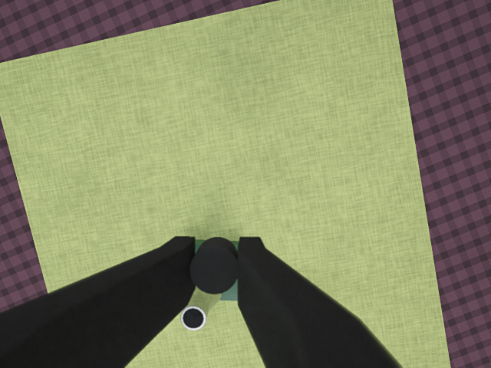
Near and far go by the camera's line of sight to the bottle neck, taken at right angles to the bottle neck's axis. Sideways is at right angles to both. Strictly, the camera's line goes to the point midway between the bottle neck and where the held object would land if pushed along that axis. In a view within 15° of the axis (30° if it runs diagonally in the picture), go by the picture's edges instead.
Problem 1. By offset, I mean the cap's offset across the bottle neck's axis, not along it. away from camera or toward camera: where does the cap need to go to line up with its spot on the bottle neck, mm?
away from camera, 42.8 mm
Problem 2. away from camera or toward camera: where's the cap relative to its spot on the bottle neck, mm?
toward camera, 42.8 mm
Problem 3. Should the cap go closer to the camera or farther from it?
Farther
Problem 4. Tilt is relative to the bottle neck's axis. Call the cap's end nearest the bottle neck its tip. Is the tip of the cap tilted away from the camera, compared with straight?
Yes
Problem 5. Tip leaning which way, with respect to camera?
Away from the camera.
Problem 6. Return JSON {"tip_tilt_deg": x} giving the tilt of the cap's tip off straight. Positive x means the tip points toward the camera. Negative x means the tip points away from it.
{"tip_tilt_deg": -6}
